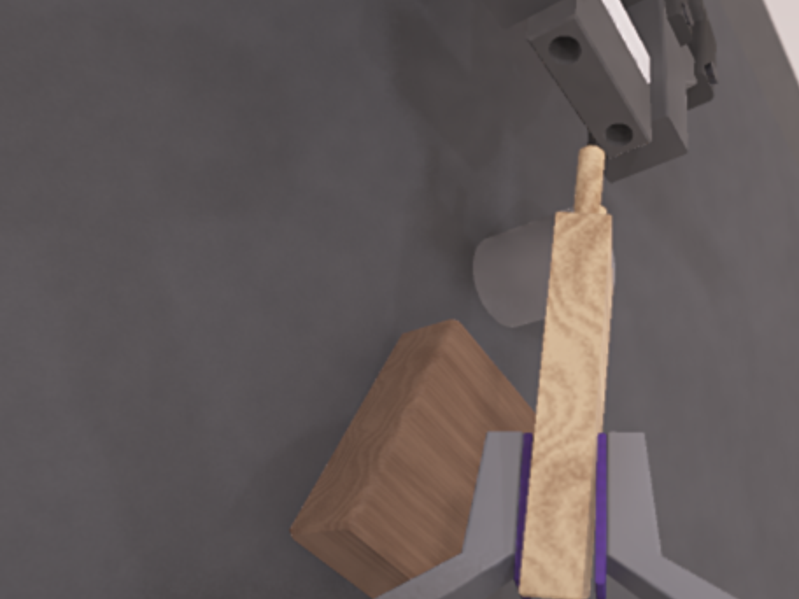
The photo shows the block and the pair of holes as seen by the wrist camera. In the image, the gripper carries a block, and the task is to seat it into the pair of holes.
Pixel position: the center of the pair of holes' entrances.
[593, 95]
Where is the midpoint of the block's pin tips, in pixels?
[593, 181]
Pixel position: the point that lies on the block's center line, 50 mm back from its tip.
[569, 471]
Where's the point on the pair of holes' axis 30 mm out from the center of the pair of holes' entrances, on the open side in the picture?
[590, 239]
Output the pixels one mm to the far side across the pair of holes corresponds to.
5.3
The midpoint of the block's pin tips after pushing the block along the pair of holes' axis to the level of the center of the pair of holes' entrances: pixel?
[594, 156]
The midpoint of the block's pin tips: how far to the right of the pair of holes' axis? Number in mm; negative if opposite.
+0.3
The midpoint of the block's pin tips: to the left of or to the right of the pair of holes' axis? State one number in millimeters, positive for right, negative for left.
+0.3
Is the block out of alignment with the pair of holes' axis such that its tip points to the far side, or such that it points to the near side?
Near side
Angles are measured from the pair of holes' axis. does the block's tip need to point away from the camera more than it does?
yes
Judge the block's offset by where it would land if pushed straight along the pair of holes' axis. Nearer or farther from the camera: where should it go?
nearer
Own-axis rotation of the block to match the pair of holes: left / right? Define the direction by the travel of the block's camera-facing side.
Left
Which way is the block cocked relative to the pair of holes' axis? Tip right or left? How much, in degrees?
Right, 3.3°
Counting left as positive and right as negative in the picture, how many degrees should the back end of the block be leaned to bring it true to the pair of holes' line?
-3.3°
